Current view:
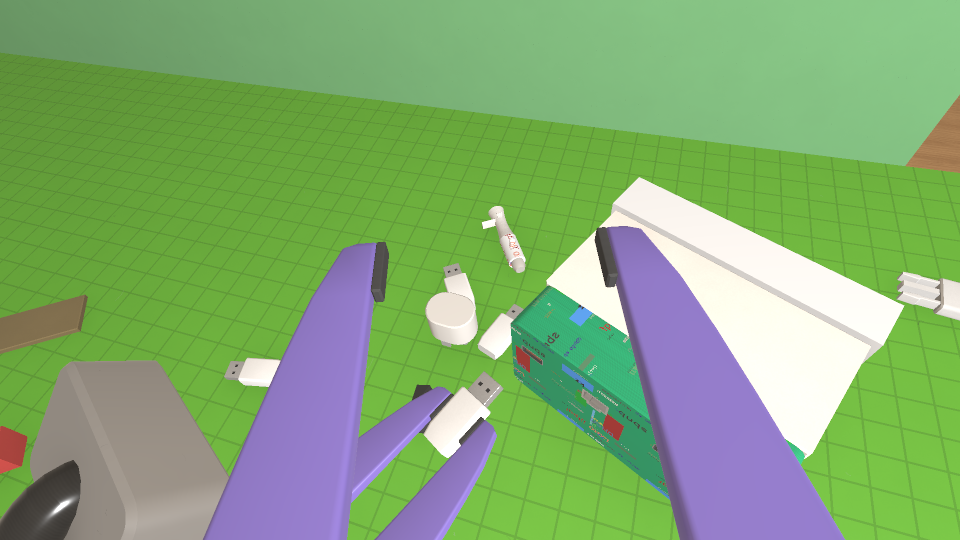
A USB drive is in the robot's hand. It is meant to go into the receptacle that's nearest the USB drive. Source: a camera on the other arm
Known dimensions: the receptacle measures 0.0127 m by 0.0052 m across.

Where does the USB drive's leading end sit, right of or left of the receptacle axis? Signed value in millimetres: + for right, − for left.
-5.4
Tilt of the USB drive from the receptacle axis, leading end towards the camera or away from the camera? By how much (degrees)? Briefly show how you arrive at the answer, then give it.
If it were straight, the USB drive would be seen about 74° from end-on
It's seen about 87° from end-on
Its tail end leans 87 - 74 = 13° away from the camera, so its leading end points towards the camera
So: Towards, 13°
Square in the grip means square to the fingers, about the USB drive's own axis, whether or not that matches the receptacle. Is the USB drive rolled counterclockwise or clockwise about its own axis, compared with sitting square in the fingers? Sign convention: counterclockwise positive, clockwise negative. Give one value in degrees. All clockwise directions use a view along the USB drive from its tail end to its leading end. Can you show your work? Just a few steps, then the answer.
Across its leading end, its midline runs from (485, 372) to (502, 387)
Square in the fingers, that would run from (485, 372) to (502, 387)
So it's rolled about 0°
So: 0
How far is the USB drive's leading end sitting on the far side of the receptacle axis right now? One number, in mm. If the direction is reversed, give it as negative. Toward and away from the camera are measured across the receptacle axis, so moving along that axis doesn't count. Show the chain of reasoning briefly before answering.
Leading end at (493, 379), receptacle at (532, 355)
Gap along the axis ≈ 24.4 mm
Pushed straight in, it lands at (526, 344)
Its miss has a component of 3.9 px towards the camera
Scale that way ≈ 0.72 px/mm
Offset = 3.9 / 0.72 = 5.4 mm
So: -5.4
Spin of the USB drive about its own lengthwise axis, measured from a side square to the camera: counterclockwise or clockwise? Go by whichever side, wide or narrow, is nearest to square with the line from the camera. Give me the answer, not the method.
Counterclockwise
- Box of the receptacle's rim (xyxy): [522, 345, 542, 365]
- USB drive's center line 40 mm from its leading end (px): (435, 445)
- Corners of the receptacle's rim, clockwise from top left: (522, 345), (542, 360), (542, 365), (522, 350)
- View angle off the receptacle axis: 69°
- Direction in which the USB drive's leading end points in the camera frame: [0.67, -0.72, 0.19]
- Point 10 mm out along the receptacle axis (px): (519, 369)
